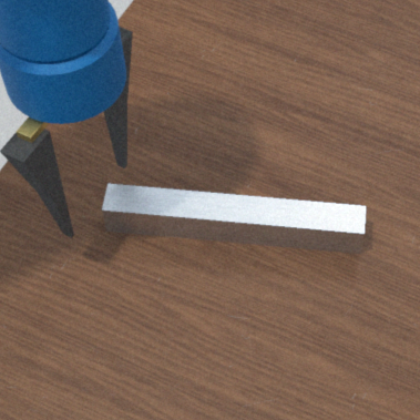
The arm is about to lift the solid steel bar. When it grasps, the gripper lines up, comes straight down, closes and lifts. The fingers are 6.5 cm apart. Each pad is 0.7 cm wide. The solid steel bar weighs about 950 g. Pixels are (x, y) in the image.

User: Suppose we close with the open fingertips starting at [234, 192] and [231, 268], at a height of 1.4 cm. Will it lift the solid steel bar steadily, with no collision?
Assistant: Yes.
